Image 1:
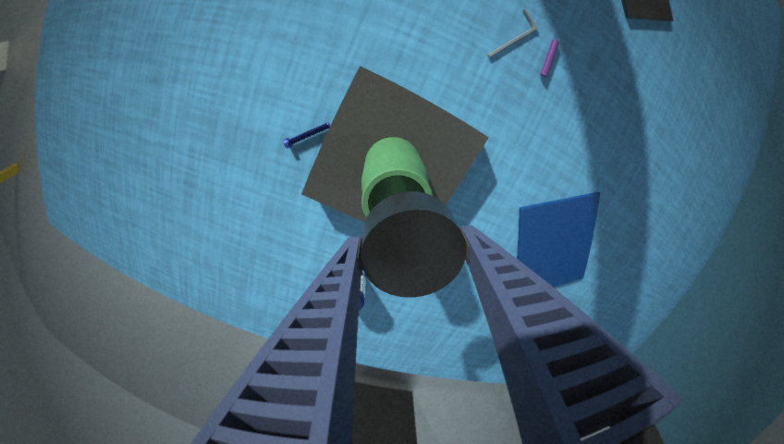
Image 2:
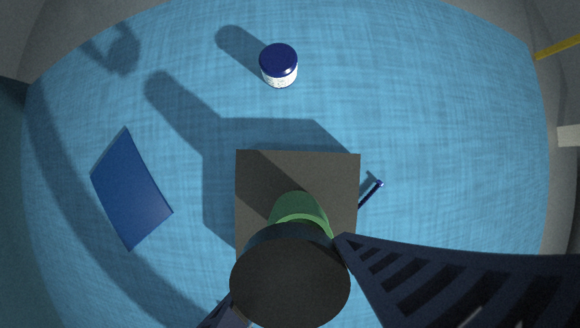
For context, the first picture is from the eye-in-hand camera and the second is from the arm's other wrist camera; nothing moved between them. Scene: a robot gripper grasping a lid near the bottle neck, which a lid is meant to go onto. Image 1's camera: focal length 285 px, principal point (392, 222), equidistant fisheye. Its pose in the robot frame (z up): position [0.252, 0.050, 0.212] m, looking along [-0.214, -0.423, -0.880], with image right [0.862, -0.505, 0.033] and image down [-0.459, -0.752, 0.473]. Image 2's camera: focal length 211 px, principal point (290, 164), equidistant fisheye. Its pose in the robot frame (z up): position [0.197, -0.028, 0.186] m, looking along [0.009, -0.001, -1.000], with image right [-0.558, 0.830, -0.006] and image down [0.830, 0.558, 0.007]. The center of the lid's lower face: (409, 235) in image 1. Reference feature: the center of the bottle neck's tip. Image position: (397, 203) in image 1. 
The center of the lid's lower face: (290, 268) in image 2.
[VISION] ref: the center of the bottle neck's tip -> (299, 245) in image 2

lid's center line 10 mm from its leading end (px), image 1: (412, 248)
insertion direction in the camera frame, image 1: [-0.03, -0.47, 0.88]
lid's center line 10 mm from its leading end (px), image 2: (290, 282)
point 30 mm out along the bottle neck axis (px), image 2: (302, 276)
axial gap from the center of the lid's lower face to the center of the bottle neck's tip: 25 mm
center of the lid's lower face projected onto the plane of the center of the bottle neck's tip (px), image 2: (290, 244)
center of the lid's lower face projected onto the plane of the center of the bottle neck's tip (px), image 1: (405, 208)
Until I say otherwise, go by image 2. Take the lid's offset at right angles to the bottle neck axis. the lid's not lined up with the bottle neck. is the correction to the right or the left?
to the right
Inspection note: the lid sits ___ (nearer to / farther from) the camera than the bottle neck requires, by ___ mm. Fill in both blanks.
Nearer to, 1 mm
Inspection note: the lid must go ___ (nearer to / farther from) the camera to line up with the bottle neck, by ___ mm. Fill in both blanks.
Farther from, 1 mm
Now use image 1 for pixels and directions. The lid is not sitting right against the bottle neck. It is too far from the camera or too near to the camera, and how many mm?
Too far from the camera, by 3 mm.
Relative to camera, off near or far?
Far
